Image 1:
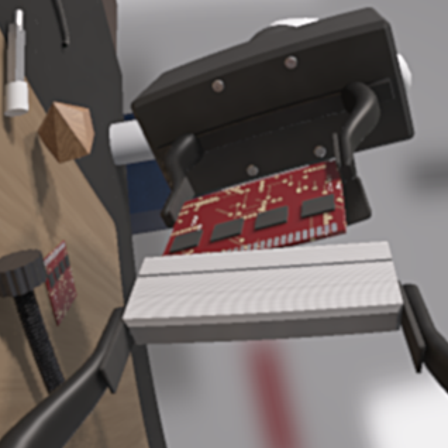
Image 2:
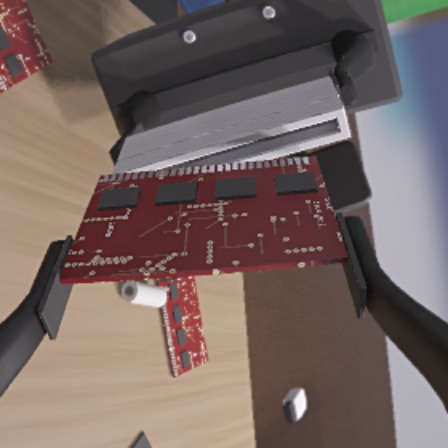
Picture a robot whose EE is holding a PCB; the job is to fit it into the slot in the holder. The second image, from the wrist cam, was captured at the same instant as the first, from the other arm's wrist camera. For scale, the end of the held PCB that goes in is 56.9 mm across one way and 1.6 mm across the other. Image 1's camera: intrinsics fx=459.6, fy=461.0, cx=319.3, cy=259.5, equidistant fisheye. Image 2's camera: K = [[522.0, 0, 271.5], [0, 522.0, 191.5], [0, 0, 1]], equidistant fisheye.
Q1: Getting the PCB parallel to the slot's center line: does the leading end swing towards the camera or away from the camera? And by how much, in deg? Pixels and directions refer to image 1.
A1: Away, 1°

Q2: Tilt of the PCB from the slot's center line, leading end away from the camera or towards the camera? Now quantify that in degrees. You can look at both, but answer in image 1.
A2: Towards, 1°

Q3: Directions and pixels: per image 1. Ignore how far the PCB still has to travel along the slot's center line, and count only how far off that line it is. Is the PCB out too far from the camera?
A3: Yes

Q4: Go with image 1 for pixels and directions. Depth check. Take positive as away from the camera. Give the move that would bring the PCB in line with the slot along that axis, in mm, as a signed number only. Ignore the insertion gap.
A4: -1.4

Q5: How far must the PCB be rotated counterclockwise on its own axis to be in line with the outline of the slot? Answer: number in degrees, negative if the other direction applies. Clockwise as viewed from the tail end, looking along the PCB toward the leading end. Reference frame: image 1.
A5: +13

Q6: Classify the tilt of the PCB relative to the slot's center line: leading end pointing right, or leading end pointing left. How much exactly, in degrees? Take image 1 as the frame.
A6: Left, 2°

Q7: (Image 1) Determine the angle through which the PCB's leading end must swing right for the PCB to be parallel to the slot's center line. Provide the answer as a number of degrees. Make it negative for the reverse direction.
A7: +2

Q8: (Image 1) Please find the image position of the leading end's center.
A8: (243, 257)

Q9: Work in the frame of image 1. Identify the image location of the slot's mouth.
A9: (264, 262)

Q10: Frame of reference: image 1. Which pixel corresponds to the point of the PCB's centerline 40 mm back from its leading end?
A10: (257, 185)

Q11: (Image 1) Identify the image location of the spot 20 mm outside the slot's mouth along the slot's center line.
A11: (268, 219)

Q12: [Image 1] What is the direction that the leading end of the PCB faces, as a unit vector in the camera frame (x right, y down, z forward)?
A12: [0.01, 0.61, -0.79]

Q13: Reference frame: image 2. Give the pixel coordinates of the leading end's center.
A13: (206, 167)

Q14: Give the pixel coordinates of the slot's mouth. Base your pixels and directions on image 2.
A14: (228, 156)

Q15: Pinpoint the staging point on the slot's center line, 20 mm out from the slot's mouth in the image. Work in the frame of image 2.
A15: (227, 198)

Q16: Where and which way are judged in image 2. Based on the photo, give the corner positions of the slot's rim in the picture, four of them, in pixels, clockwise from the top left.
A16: (124, 180), (336, 119), (339, 131), (129, 191)

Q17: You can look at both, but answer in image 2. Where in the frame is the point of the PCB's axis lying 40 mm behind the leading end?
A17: (200, 265)

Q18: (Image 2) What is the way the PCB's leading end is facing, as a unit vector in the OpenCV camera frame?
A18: [-0.07, -0.51, 0.86]

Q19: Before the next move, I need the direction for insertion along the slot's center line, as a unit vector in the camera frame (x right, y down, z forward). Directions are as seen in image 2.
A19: [-0.06, -0.54, 0.84]

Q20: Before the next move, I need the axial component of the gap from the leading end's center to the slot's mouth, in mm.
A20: 2.9 mm

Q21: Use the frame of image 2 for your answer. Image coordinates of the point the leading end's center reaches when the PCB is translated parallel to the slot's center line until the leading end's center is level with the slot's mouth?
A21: (207, 162)

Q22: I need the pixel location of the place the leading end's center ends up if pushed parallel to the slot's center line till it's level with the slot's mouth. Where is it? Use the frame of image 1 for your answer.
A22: (242, 264)
